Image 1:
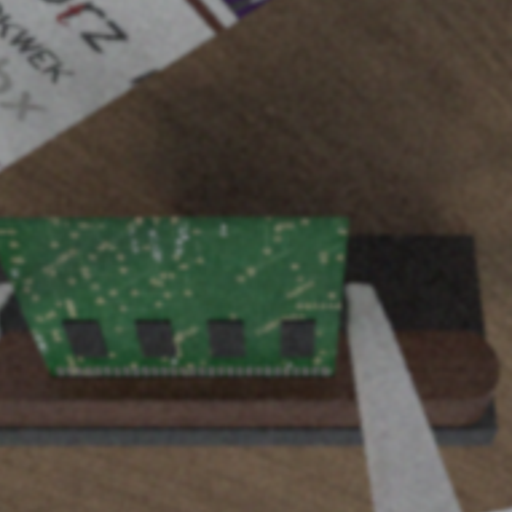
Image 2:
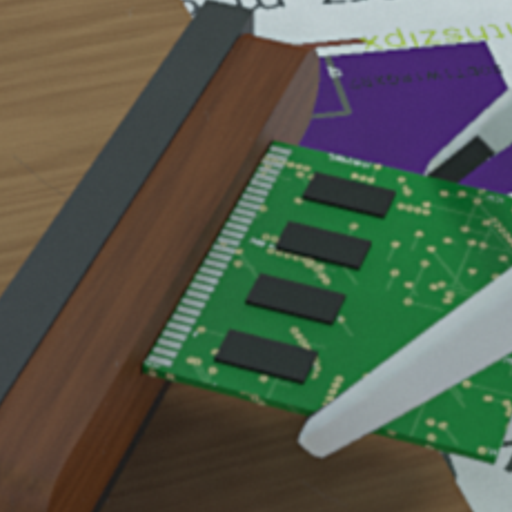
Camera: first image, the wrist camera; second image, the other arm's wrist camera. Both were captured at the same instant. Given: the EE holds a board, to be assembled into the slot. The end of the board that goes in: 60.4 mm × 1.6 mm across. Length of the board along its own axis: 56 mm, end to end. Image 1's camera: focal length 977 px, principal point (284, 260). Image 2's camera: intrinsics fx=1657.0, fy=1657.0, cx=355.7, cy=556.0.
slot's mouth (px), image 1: (192, 372)
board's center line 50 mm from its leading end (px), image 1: (170, 240)
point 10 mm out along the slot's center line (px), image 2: (268, 262)
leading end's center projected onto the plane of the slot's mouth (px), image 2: (211, 248)
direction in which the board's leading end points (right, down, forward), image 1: [0.00, 0.55, 0.84]
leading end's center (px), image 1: (192, 372)
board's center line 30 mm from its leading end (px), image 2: (386, 292)
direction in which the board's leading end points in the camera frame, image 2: [-0.95, -0.26, 0.16]

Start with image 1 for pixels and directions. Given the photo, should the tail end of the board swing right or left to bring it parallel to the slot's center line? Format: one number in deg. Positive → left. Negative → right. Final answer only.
0

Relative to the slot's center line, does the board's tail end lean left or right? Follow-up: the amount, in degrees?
0 degrees
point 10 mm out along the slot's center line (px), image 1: (189, 350)

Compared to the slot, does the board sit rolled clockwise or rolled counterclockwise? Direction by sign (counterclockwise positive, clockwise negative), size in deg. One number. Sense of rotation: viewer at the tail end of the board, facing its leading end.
0
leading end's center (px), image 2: (212, 248)
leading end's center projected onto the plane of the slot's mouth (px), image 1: (192, 372)
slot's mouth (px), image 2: (211, 248)
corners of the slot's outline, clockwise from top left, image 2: (272, 137), (272, 148), (141, 375), (140, 364)

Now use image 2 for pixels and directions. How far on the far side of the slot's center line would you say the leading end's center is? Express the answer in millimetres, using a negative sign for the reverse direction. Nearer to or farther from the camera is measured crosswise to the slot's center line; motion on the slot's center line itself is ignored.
0.0
